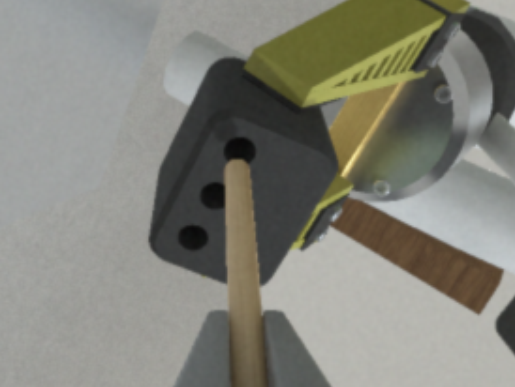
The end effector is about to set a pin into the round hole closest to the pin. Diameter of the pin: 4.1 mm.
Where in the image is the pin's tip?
(237, 170)

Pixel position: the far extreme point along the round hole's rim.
(240, 166)

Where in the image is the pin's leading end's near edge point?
(236, 159)

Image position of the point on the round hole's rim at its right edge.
(256, 150)

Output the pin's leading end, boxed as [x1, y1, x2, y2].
[224, 159, 249, 180]

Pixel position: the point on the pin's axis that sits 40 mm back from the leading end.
(246, 344)

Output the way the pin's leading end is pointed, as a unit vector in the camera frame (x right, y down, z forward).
[0.01, -0.44, 0.90]

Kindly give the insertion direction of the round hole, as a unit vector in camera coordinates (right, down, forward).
[0.01, -0.44, 0.90]

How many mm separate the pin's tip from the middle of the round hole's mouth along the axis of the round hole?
7 mm

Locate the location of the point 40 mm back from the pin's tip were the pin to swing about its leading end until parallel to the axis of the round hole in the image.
(246, 344)

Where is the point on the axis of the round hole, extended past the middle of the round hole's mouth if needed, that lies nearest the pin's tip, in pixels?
(241, 171)

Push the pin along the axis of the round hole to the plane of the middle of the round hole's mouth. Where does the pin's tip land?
(236, 150)
